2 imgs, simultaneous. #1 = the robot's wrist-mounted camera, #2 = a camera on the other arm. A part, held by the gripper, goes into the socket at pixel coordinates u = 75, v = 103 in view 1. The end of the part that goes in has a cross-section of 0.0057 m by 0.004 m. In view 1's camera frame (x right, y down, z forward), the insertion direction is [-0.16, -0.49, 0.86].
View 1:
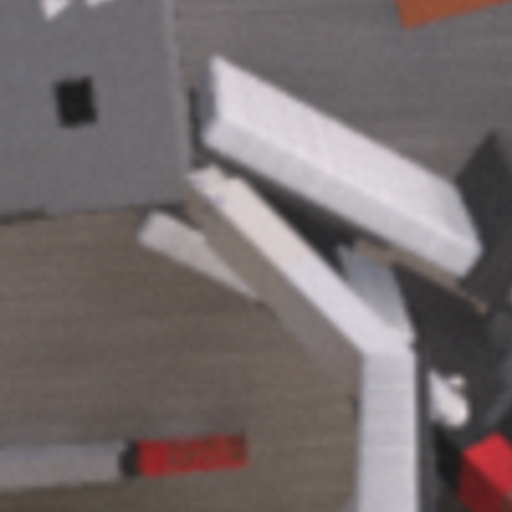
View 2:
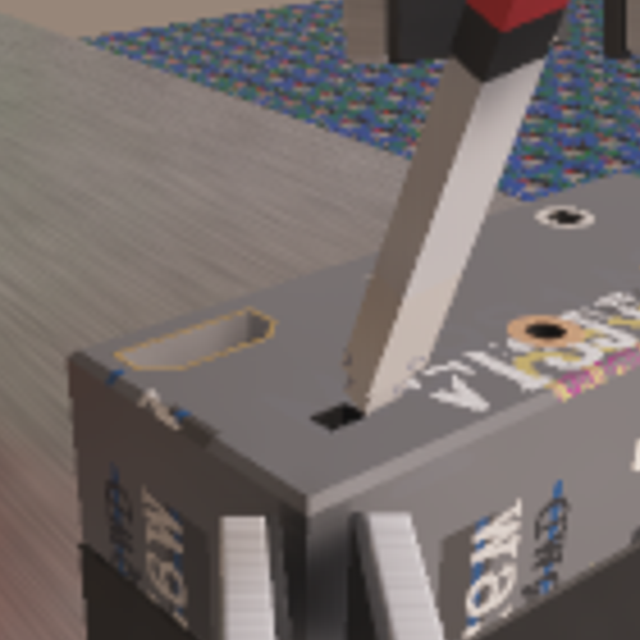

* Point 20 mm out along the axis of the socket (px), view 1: (74, 177)
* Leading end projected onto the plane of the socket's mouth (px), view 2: (369, 481)
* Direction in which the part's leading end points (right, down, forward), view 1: [-0.58, -0.53, 0.62]
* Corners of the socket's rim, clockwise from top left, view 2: (307, 417), (344, 402), (368, 415), (331, 430)
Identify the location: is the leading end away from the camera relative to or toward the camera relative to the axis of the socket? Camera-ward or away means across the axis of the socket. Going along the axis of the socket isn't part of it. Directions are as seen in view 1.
Away
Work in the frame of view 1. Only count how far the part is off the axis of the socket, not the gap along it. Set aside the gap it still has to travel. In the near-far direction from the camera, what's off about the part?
It's too far from the camera.
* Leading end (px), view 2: (372, 393)
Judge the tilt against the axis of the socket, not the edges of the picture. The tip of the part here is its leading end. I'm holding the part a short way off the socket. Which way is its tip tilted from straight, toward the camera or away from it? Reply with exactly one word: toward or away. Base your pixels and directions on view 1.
toward
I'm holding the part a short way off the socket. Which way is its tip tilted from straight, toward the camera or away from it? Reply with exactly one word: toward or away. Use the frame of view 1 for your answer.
toward
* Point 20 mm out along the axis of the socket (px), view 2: (341, 274)
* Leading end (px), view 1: (199, 189)
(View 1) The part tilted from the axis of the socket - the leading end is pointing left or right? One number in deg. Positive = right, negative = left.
-27
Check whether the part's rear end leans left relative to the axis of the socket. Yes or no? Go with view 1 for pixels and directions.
No
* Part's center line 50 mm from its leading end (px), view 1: (451, 441)
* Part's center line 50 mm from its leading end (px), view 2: (501, 46)
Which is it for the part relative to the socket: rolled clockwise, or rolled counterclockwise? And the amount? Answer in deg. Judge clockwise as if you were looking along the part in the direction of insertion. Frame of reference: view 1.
Can't tell exactly from this view: somewhere between 21° clockwise and 9° counterclockwise. A closer look or another angle would help.
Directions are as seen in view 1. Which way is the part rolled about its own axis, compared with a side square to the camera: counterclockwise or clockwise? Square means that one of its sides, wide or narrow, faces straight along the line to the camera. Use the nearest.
Clockwise
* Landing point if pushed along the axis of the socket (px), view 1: (193, 145)
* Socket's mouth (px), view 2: (338, 416)
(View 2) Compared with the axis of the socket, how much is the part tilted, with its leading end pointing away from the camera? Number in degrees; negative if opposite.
27
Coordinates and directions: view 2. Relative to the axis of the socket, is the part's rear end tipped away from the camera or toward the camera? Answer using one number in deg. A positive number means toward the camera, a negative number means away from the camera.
27
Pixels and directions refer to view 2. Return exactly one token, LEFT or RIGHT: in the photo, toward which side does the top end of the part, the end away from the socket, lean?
RIGHT
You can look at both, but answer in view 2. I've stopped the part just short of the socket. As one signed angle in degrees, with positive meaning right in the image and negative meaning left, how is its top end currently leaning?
10°
